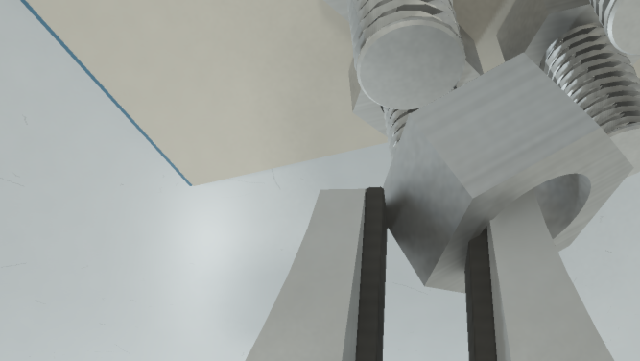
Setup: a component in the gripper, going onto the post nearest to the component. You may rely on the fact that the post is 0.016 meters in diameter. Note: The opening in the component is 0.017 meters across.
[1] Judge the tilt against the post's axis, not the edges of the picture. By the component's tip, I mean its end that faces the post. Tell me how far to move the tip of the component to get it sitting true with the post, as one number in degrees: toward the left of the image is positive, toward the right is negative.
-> -20.6°
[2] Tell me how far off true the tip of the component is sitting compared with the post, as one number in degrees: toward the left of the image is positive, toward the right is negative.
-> 20.6°
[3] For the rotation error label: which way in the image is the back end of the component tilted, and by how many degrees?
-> Right, 20.6°
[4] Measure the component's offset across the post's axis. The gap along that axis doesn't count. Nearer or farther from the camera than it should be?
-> farther
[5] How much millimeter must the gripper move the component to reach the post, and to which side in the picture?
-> 5 mm to the left
